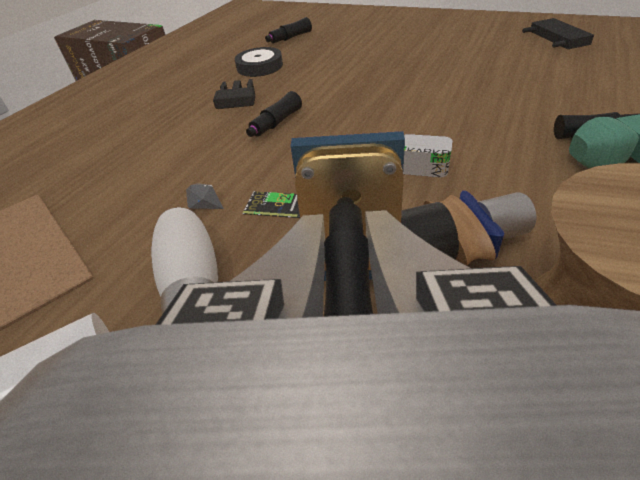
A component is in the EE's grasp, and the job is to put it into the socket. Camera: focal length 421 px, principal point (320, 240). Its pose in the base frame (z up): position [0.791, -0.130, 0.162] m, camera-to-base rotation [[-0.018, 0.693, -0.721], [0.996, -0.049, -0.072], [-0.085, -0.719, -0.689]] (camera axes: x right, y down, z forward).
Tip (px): (345, 203)
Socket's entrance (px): (351, 197)
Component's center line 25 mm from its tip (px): (346, 251)
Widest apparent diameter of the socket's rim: 20 px
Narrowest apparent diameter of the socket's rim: 16 px
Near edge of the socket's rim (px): (351, 189)
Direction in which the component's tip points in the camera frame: [0.02, -0.72, 0.70]
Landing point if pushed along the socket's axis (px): (345, 197)
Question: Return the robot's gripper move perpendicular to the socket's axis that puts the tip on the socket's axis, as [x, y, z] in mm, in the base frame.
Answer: [0.0, 2.5, -0.1]
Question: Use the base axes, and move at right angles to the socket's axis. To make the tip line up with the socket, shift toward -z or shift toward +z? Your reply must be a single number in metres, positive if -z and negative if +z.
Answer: +0.0001
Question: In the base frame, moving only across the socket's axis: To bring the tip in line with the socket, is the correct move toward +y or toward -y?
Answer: +y
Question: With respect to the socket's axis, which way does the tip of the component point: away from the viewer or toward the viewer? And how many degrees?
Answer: Toward, 2°
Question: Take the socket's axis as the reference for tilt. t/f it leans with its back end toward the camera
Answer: false
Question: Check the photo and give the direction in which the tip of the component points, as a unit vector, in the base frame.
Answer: [-1.00, 0.01, 0.03]
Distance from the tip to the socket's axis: 0.0025 m
